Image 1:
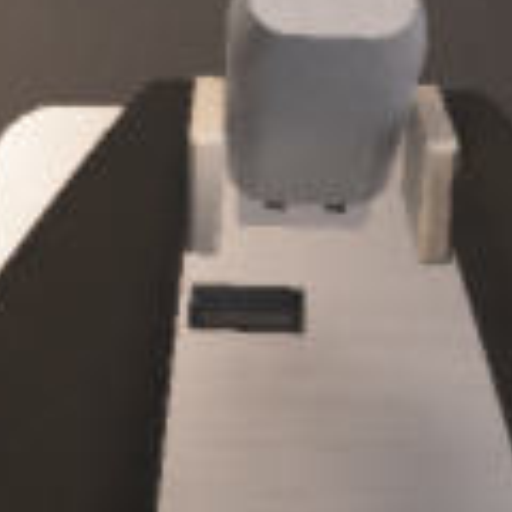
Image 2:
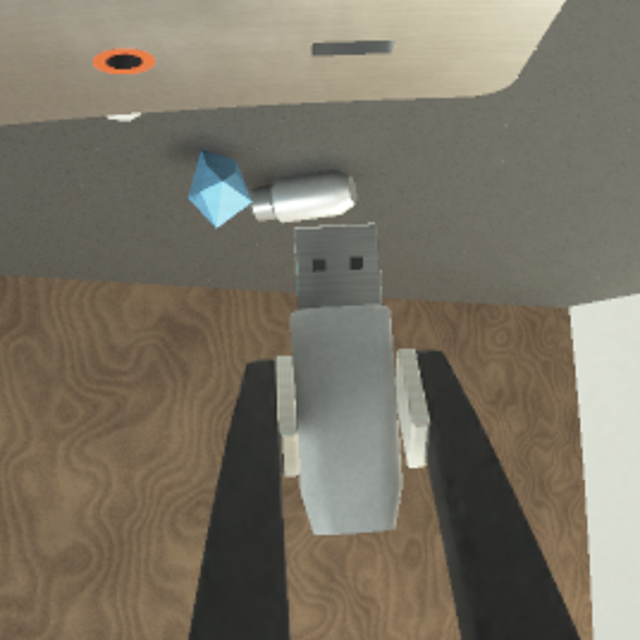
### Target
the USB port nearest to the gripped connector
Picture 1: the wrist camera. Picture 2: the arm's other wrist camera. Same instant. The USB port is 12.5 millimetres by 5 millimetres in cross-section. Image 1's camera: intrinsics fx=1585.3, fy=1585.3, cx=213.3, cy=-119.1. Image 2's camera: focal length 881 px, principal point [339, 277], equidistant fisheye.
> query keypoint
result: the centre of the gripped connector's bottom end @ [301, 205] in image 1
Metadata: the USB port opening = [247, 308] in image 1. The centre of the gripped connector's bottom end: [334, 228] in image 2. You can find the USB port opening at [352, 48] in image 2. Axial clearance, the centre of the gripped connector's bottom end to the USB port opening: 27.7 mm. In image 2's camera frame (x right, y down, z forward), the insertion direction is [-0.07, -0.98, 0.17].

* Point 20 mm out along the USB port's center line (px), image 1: [249, 248]
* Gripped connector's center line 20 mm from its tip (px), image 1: [313, 121]
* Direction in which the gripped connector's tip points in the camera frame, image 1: [0.00, 0.52, 0.86]
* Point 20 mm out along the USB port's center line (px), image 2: [363, 172]
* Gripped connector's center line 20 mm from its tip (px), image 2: [343, 366]
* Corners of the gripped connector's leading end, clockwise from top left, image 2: [293, 227], [377, 223], [374, 230], [293, 234]
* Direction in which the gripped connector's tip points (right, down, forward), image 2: [-0.06, -0.98, 0.17]
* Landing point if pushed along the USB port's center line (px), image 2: [322, 54]
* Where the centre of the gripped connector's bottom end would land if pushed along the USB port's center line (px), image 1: [290, 293]
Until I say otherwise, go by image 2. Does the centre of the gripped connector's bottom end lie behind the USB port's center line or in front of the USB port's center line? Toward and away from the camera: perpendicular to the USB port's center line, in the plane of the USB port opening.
Behind
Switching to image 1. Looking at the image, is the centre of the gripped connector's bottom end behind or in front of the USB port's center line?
Behind
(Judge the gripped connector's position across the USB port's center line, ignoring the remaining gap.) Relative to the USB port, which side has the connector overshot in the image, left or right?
Right
